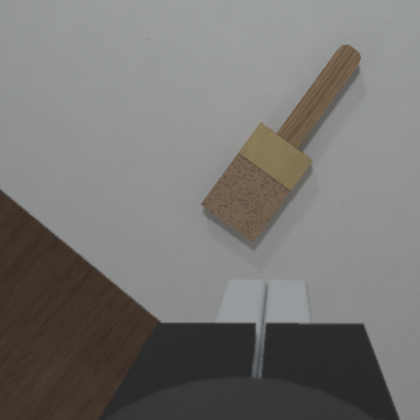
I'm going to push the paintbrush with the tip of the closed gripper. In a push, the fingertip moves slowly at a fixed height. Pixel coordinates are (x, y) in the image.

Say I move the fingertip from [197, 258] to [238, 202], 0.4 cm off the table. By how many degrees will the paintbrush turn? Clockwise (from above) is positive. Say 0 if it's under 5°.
0
